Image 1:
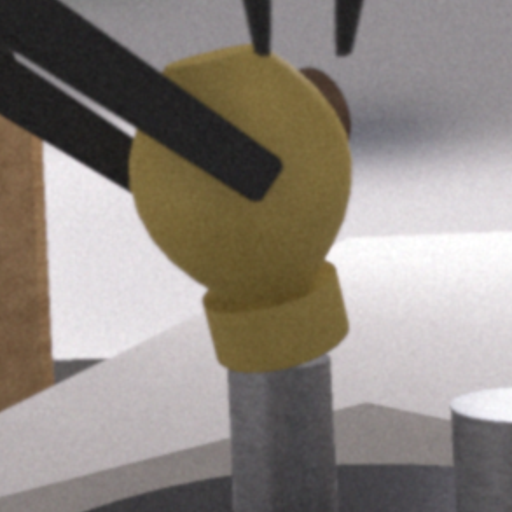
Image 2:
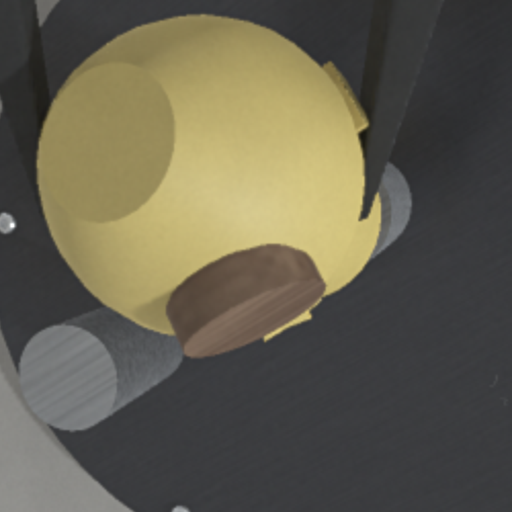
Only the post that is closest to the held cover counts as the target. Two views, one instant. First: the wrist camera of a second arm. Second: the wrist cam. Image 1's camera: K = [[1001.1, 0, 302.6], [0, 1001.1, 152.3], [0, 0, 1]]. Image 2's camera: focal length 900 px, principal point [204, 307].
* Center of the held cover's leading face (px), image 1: [283, 341]
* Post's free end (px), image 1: [278, 359]
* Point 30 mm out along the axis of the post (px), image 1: [272, 230]
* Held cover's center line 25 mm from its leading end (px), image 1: [258, 239]
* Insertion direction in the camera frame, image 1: [0.05, 1.00, -0.02]
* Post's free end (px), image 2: [329, 214]
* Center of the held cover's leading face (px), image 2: [303, 219]
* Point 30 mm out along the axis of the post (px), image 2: [299, 223]
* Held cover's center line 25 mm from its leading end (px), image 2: [247, 198]
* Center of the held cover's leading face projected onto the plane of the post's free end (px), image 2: [308, 218]
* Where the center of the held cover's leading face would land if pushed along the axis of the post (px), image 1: [284, 362]
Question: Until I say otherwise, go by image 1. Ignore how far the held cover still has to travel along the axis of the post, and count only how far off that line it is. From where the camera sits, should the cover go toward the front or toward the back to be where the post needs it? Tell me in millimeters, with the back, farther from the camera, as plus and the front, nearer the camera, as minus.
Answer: +4.1 mm
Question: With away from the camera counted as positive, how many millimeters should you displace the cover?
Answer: 4.1 mm
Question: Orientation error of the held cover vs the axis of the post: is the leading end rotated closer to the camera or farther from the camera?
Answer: Farther
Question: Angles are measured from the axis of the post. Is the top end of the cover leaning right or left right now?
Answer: Left
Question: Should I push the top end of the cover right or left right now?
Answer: Right
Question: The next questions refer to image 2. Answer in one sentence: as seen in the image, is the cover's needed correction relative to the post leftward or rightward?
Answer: Its needed correction is rightward.
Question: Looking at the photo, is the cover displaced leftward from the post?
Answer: Yes
